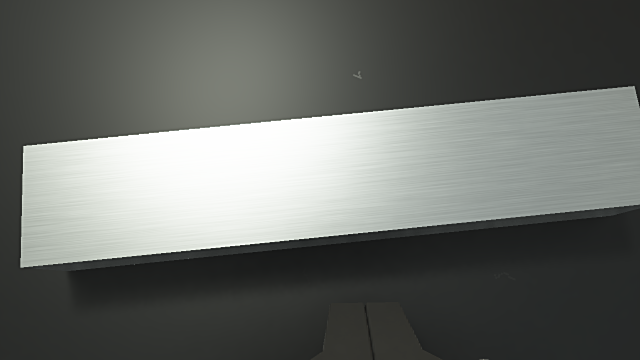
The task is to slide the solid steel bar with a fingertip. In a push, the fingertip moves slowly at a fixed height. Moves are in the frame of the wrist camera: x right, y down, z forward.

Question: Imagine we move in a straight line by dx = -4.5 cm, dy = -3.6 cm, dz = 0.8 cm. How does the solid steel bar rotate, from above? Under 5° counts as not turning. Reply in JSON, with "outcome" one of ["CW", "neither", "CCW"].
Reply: {"outcome": "CW"}
